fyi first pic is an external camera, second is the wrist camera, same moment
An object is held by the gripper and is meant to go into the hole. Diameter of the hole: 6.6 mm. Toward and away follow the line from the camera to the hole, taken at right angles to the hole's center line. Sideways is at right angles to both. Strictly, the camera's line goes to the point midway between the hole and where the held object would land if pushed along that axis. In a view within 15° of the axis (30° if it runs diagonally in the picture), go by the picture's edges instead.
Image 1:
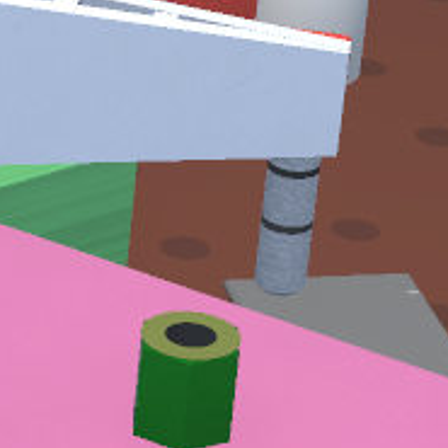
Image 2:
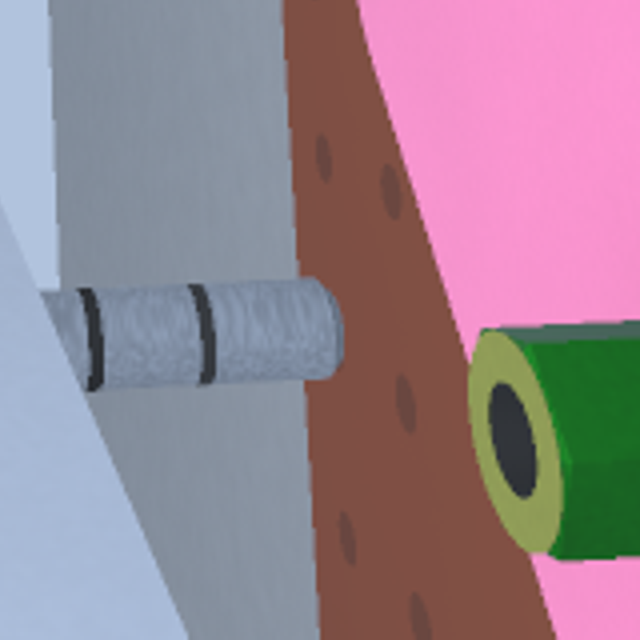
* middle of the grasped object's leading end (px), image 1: (279, 287)
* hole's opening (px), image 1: (190, 335)
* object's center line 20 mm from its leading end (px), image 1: (296, 141)
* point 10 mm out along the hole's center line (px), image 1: (198, 263)
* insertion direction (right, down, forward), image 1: [-0.12, 0.92, 0.37]
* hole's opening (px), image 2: (512, 439)
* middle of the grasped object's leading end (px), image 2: (333, 327)
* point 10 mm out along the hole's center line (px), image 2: (356, 448)
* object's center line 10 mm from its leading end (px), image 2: (189, 334)
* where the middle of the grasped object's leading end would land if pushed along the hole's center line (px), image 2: (446, 321)
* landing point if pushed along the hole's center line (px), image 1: (272, 344)
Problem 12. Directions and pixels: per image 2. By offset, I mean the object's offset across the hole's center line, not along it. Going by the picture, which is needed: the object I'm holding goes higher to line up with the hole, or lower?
lower
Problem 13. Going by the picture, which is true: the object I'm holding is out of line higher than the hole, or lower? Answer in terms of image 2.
higher
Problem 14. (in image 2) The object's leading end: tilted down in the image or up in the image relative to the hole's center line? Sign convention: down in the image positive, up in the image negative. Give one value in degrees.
0
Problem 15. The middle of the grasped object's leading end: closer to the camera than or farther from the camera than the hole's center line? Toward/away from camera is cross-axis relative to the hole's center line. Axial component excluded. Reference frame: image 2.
farther
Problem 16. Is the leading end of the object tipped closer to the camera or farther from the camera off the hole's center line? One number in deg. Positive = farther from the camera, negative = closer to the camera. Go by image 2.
0
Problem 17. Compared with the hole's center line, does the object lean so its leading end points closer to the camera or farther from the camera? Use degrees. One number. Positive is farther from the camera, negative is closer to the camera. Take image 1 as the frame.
0
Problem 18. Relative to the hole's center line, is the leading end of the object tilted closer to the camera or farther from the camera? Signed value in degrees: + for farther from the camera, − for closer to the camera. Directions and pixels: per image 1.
0
